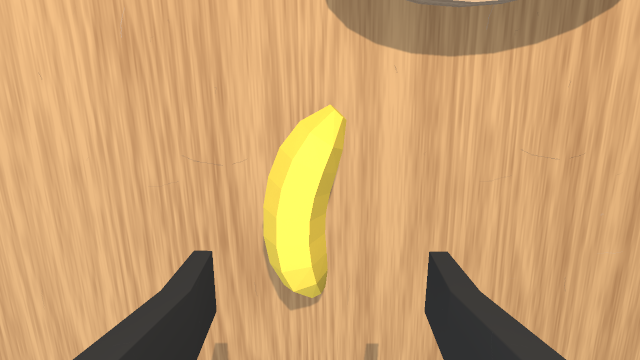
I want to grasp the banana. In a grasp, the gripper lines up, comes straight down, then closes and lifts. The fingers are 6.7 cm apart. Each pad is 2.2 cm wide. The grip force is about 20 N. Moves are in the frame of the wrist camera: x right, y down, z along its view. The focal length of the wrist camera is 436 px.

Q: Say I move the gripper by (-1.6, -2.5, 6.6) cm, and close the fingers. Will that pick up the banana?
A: Yes.

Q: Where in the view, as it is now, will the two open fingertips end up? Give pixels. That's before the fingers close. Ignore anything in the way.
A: (215, 195) and (358, 196)

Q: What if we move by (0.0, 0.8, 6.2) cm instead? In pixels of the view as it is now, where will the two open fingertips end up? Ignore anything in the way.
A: (247, 268) and (393, 269)

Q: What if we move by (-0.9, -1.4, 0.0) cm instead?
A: (184, 237) and (396, 238)
